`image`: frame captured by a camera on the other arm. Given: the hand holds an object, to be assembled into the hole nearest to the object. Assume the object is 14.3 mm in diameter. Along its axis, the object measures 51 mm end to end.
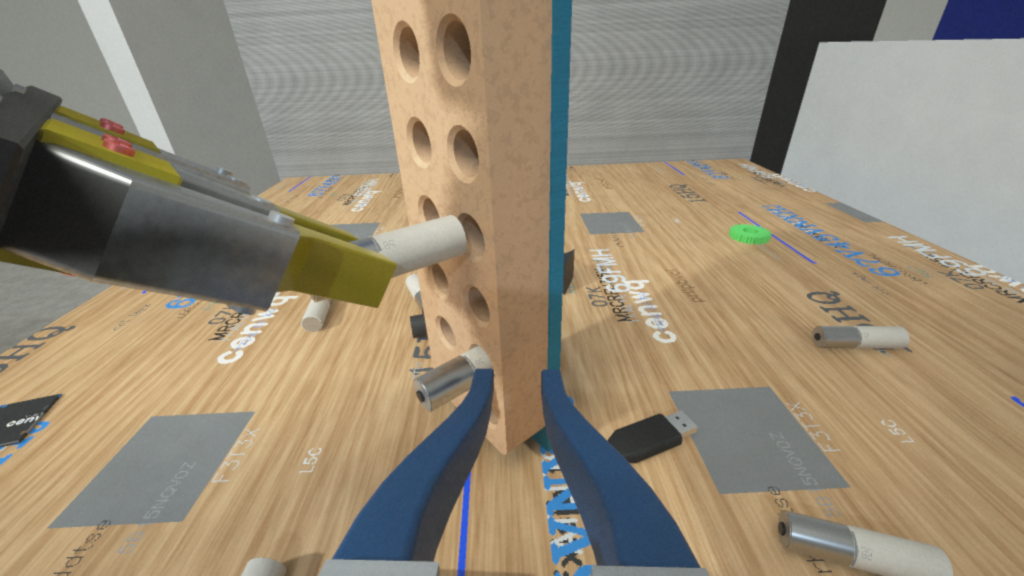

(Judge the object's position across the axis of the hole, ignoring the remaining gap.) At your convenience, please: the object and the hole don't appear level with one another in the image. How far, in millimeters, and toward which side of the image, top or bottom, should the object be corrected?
Toward the bottom, 2.4 mm

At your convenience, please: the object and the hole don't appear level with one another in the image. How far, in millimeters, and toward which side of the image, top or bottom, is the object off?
Toward the top, 2.4 mm

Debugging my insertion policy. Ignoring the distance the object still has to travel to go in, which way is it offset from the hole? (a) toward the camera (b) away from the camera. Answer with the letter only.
b

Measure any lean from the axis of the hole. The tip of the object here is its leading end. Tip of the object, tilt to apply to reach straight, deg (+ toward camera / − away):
-2.5°

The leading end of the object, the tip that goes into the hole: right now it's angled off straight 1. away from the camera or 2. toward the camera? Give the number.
2
